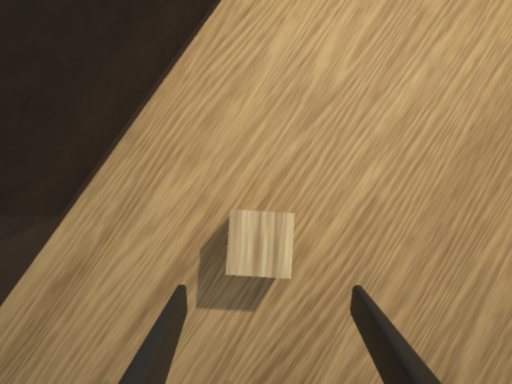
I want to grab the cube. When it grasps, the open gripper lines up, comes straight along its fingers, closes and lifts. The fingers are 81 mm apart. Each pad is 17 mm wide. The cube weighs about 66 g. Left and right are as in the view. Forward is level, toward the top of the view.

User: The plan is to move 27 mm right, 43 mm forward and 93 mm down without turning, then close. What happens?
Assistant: A finger hits the cube on the way in.

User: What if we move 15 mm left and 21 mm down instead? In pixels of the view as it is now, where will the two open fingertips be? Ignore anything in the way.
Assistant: (167, 288) and (311, 288)

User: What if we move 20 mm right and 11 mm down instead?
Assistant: (228, 292) and (381, 293)

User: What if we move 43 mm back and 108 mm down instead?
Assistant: (213, 315) and (309, 315)

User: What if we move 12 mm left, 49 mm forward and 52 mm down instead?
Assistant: (187, 202) and (306, 203)
